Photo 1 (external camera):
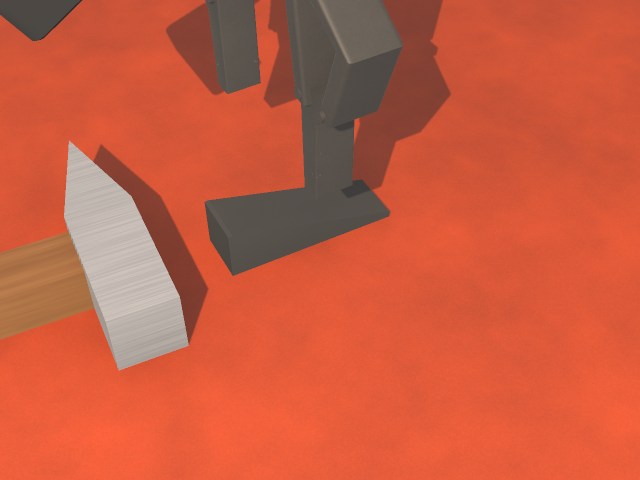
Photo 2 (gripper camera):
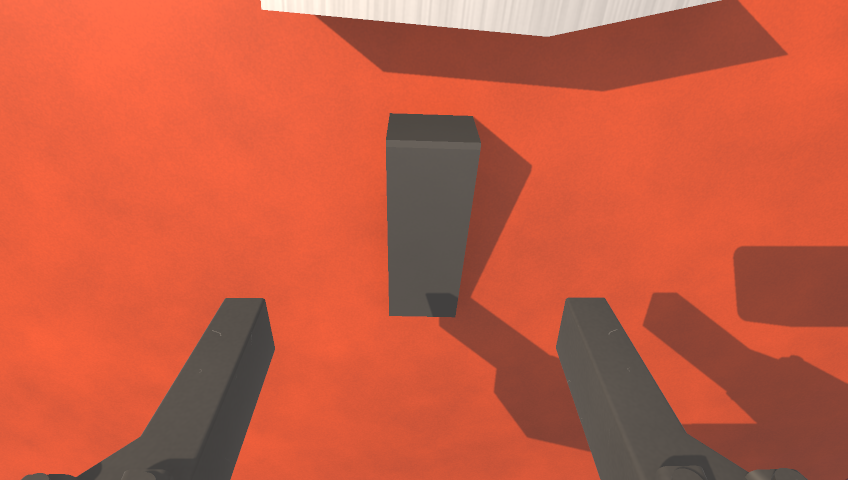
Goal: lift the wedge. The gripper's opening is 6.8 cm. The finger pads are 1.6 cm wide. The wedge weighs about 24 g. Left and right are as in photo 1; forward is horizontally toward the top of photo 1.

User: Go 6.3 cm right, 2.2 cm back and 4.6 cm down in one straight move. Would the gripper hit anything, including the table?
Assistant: No
